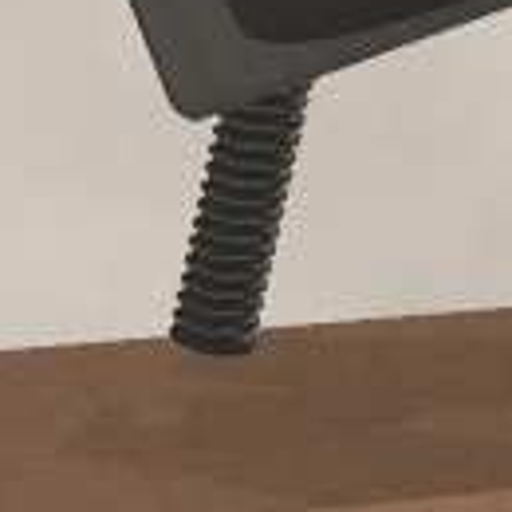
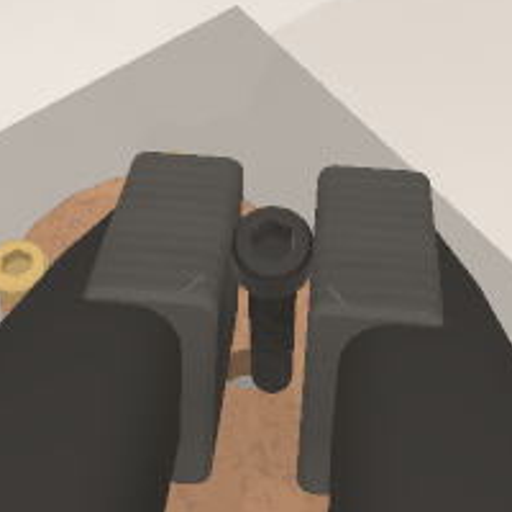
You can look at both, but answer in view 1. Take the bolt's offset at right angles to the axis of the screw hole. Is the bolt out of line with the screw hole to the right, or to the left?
right
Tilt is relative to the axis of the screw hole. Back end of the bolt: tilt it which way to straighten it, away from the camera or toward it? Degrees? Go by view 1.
Away from the camera, 3°
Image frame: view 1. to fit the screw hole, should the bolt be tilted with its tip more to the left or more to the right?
right
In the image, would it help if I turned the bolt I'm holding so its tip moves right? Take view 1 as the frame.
Yes
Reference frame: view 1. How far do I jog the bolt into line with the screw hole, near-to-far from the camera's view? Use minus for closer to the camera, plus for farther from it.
-1.8 mm
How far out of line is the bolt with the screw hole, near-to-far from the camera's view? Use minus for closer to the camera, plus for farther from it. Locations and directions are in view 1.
+1.8 mm
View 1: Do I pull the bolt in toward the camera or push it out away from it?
Pull it in toward the camera, 1.8 mm.
